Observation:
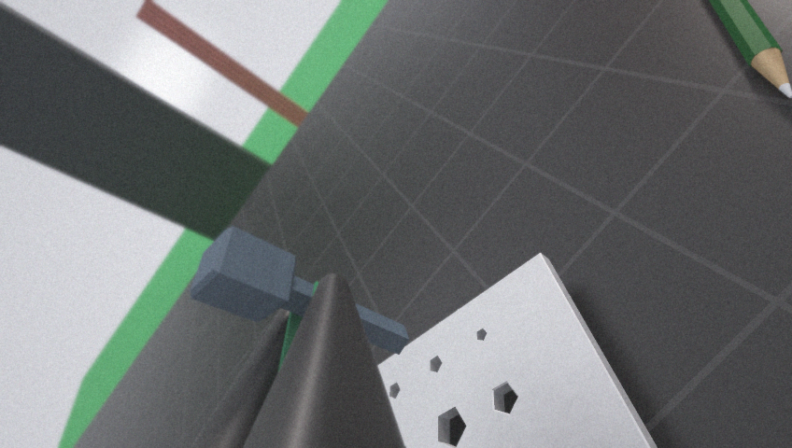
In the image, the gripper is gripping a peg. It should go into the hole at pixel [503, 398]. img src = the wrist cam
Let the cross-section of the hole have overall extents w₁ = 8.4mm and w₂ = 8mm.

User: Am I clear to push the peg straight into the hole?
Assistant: Not yet. Turn the peg 9° anticlockwise, as seen from its tail end. Move the peg 4 mm toward the bottom of the picture and 15 mm nearer to the camera. Then push it straight in.
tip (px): [399, 340]
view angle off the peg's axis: 50°
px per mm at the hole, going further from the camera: 3.1
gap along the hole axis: 31 mm
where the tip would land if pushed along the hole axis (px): [469, 369]
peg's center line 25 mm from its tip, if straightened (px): [327, 310]
